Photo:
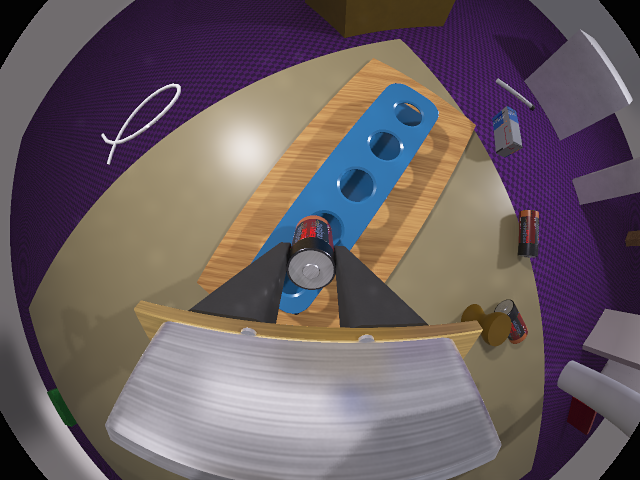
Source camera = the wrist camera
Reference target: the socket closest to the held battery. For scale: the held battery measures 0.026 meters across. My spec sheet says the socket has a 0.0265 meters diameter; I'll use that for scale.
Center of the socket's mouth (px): (324, 230)
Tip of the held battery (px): (313, 232)
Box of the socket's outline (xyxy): [306, 212, 341, 248]
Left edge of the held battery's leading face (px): (295, 232)
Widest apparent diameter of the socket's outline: 36 px
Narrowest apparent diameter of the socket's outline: 35 px
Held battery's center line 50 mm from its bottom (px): (311, 270)
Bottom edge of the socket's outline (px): (324, 248)
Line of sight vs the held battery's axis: 23°
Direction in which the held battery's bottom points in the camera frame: [-0.01, -0.42, 0.91]
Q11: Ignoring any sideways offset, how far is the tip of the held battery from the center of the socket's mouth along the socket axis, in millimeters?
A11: Unclear from nearly end-on: about 0 to 9 mm. A side view would help.
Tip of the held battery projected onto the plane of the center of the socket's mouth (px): (314, 233)
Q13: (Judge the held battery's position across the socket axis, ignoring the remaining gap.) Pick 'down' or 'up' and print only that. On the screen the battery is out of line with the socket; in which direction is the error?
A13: down
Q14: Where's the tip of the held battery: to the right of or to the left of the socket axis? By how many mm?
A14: Left, 7.3 mm
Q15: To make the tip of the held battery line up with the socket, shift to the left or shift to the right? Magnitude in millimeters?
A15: Right, 7.3 mm
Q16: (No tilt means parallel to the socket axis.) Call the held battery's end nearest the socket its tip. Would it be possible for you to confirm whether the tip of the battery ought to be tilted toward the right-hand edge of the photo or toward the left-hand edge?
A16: It ought to be tilted toward the right-hand edge.
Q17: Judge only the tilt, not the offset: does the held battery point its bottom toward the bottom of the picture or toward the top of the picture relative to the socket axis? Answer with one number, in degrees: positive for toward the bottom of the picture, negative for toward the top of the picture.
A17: -28
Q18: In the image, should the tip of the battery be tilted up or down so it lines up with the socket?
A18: down
